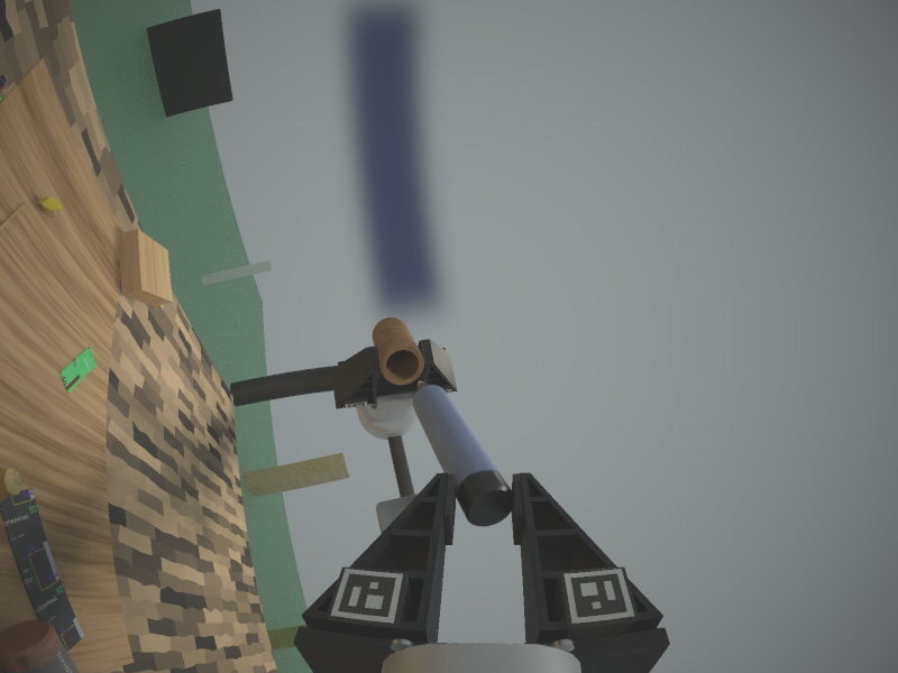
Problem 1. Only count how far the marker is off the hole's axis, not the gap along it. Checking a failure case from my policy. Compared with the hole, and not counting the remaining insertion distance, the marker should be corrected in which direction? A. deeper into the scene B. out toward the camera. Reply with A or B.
B
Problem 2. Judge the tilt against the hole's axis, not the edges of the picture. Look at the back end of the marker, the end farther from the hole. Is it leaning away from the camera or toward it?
Toward it
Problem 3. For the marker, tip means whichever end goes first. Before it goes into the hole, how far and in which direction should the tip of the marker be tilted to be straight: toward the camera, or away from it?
2° toward the camera
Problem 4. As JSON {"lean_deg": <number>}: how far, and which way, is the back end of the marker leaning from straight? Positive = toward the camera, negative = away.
{"lean_deg": 2}
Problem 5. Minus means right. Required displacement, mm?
5.3 mm
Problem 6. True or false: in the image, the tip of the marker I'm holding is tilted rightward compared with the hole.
False
